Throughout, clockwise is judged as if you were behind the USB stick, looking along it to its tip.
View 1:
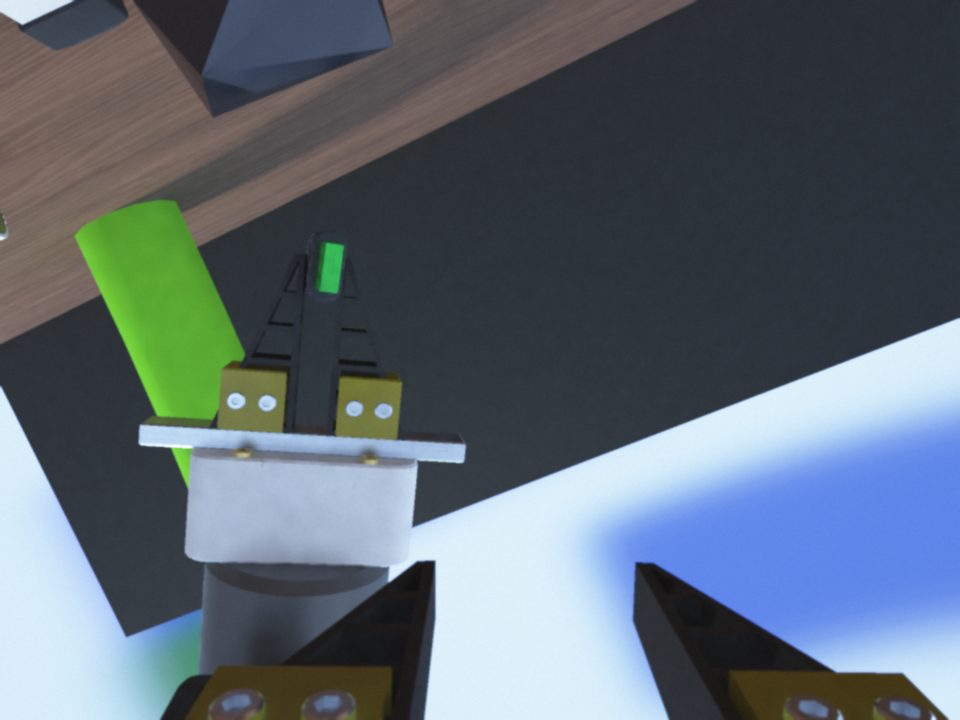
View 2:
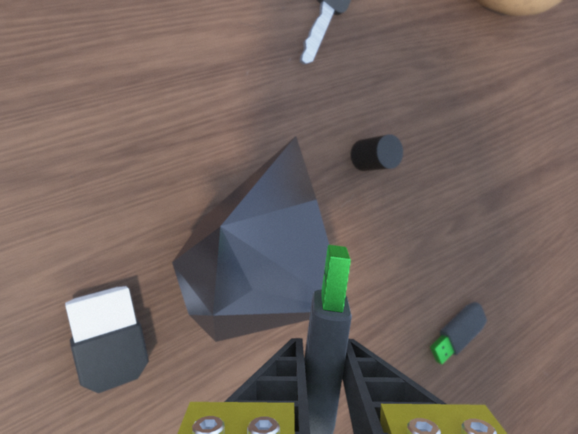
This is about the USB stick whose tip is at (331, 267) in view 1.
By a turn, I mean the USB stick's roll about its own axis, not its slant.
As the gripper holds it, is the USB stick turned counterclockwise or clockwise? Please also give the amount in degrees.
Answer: counterclockwise, 3°
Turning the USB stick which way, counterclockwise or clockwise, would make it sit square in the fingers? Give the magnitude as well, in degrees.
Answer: clockwise, 3°
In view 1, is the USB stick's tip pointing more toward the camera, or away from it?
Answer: toward
